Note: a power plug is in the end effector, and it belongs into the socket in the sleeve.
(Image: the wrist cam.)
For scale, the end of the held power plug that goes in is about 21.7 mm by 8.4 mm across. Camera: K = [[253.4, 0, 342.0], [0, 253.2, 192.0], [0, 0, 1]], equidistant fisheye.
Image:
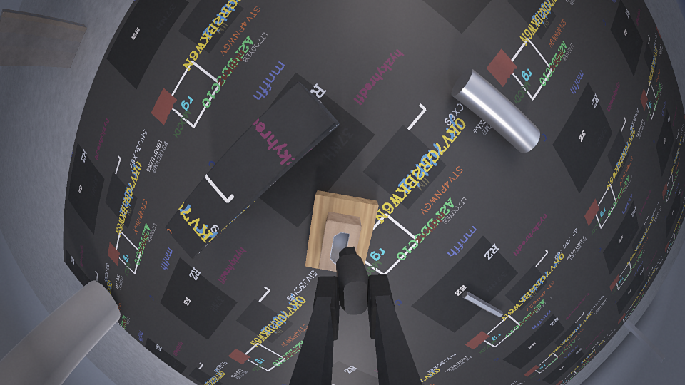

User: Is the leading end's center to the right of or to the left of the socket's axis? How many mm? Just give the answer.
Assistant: Right, 4.9 mm
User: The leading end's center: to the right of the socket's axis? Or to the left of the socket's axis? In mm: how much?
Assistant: Right, 4.9 mm
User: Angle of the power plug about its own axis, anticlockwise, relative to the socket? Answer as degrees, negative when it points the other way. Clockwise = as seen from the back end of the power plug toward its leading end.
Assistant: +12
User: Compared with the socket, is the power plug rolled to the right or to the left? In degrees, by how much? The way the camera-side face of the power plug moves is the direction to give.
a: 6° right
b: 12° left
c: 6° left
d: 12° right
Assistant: b
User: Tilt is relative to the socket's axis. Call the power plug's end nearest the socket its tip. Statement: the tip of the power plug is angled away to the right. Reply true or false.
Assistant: false
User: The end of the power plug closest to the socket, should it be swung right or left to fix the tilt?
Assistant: It should be swung right.
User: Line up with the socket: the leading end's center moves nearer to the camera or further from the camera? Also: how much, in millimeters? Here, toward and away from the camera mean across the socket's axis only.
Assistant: Further, 0.2 mm
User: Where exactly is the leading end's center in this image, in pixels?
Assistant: [346, 264]
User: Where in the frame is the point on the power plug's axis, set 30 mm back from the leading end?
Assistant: [355, 296]
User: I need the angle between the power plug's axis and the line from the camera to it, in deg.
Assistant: 31°
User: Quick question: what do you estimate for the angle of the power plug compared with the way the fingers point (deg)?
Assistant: 8°
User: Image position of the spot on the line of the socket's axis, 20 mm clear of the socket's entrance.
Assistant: [337, 265]
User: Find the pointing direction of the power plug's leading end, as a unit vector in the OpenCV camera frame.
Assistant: [-0.11, -0.25, 0.96]
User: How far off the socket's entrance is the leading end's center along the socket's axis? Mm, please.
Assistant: 18.5 mm
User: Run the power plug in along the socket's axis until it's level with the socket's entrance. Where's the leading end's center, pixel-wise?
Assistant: [347, 248]
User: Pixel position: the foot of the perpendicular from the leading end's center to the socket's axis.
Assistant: [338, 264]
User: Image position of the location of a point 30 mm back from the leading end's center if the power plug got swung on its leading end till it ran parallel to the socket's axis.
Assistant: [346, 297]
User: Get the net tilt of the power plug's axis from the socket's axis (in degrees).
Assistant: 8°
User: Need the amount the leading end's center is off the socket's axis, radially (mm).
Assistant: 4.9 mm
